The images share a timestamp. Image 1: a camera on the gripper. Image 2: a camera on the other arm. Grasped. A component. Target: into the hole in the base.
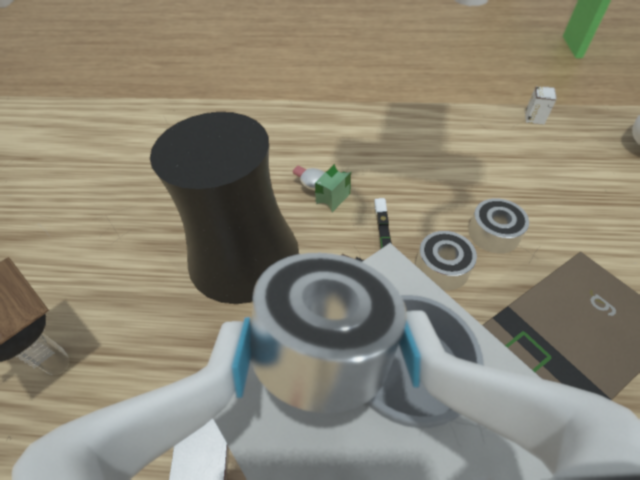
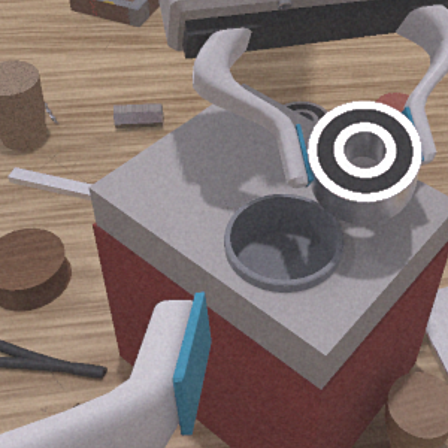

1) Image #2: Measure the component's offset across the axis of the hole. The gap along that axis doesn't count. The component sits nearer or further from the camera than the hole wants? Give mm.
Further, 15.6 mm.
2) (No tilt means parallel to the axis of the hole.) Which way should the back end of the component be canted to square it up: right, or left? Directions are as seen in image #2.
It should be canted right.
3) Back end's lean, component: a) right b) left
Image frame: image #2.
b
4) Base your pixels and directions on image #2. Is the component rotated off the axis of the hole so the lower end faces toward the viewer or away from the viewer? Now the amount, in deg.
20° away
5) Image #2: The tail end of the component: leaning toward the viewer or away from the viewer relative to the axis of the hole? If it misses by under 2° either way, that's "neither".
Toward
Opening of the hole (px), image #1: (414, 352)
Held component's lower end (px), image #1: (320, 349)
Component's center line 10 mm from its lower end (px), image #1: (325, 322)
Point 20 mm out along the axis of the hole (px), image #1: (425, 322)
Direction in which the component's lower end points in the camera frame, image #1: [-0.14, 0.82, 0.56]
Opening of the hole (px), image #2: (284, 236)
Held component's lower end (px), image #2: (362, 174)
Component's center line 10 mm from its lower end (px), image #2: (363, 161)
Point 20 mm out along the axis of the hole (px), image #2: (287, 195)
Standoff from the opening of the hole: 18.0 mm
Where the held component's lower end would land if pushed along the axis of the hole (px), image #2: (357, 210)
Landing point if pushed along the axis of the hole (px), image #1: (322, 373)
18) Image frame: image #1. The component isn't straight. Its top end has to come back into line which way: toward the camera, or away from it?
toward
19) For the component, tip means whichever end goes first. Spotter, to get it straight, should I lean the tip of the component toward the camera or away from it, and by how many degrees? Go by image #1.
Away from the camera, 19°
